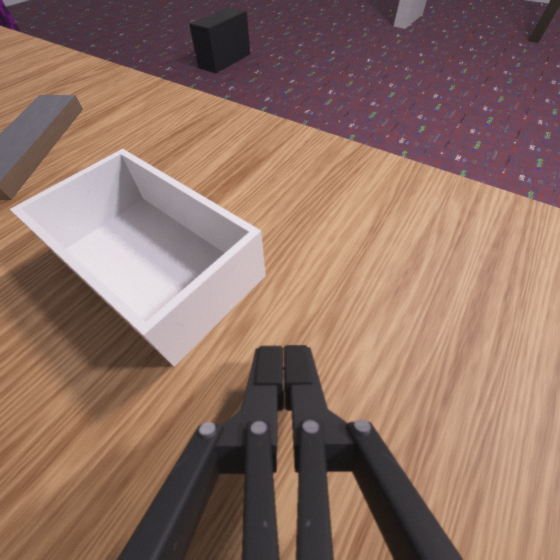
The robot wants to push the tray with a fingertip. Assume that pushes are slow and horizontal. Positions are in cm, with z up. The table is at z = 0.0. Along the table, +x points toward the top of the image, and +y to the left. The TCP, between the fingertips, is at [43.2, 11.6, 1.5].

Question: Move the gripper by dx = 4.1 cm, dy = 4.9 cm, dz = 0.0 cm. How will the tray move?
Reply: It slides along with almost no turn.

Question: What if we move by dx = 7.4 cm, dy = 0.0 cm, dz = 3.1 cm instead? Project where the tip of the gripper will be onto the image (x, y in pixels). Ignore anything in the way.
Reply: [281, 194]

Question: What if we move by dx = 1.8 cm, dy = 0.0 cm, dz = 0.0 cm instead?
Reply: [283, 322]
